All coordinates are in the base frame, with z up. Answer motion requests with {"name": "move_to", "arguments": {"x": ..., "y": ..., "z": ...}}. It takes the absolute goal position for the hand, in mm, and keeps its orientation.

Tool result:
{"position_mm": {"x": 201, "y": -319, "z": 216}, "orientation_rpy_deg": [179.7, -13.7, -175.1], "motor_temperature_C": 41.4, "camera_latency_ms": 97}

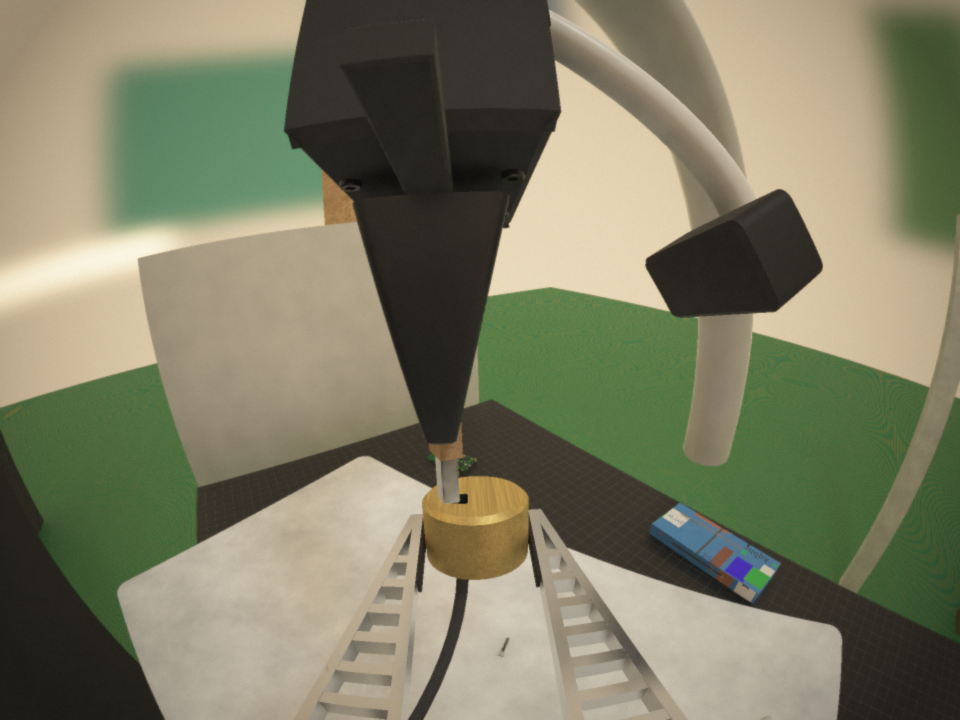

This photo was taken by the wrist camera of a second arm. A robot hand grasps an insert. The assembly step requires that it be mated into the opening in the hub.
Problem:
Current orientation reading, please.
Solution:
[179.7, -13.7, -175.1]

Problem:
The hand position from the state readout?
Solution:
{"x": 201, "y": -319, "z": 216}

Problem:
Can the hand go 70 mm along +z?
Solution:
{"name": "move_to", "arguments": {"x": 201, "y": -319, "z": 286}}
